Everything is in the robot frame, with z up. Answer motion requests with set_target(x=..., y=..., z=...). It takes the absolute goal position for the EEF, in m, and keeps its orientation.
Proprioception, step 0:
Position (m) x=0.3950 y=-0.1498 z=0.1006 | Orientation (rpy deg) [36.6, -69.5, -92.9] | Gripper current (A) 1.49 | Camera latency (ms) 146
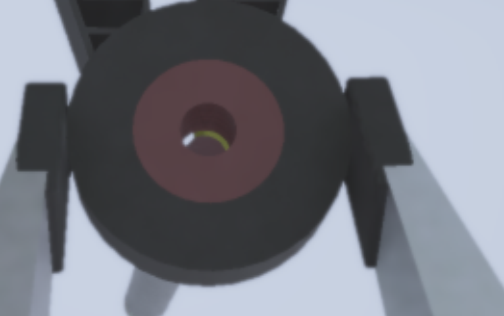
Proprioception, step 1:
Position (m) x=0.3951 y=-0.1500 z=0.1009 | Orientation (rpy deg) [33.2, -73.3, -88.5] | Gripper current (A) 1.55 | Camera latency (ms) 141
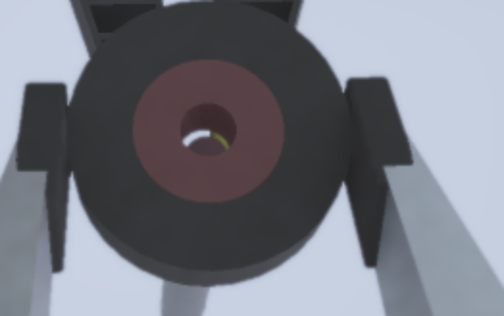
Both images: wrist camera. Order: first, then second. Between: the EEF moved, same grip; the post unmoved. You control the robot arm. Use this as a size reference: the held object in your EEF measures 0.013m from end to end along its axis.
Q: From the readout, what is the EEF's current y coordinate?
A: -0.1500
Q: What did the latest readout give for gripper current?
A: 1.55 A
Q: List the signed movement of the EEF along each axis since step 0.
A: x=0.0001 y=-0.0002 z=0.0003
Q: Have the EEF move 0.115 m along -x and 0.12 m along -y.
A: set_target(x=0.2801, y=-0.2700, z=0.1009)
